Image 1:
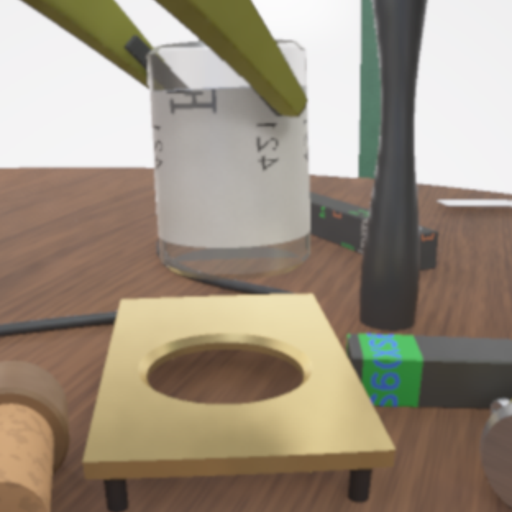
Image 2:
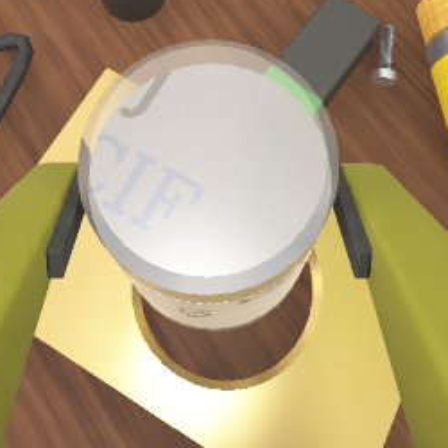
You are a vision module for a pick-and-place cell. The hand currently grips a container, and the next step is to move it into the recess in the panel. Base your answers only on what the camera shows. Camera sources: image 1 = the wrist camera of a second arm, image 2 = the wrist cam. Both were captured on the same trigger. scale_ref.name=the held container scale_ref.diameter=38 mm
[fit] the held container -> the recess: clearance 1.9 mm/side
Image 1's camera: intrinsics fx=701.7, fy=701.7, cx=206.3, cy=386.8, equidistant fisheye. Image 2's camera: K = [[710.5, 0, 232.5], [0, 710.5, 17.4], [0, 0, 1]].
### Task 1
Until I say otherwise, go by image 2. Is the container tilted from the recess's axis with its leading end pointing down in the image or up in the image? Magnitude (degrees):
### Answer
Up, 1°

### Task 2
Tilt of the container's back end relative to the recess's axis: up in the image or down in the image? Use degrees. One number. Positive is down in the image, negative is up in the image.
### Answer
1

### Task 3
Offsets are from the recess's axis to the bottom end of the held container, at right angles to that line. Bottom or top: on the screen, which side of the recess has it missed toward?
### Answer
top

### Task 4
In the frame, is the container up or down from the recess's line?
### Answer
It's up from the line in the frame.

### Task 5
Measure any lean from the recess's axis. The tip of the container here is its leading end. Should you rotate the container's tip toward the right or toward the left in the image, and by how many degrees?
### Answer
Toward the left, 2°

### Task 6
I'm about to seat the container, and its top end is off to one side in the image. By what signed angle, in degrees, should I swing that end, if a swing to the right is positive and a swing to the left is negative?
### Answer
2°

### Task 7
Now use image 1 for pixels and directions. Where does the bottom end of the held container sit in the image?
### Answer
x=235, y=261

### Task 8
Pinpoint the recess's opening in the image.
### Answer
x=225, y=364

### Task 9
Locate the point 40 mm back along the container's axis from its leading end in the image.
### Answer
x=228, y=104

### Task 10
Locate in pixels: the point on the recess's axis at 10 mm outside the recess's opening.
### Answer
x=224, y=329

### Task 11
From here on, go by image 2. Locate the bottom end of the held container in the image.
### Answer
x=215, y=234

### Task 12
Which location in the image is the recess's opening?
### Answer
x=227, y=283

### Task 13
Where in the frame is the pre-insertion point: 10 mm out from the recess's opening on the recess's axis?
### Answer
x=228, y=275

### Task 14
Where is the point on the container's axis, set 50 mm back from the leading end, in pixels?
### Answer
x=209, y=162

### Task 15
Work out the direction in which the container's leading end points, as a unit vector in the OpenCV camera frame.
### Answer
[0.00, 0.48, 0.88]

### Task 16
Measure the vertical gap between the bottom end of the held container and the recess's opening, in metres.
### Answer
0.026 m

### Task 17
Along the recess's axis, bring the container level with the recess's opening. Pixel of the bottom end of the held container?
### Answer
x=214, y=259

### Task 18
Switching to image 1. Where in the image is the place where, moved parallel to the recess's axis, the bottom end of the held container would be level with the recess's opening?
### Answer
x=236, y=356

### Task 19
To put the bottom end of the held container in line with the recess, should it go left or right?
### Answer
Left

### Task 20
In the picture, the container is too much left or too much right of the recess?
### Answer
Too much right
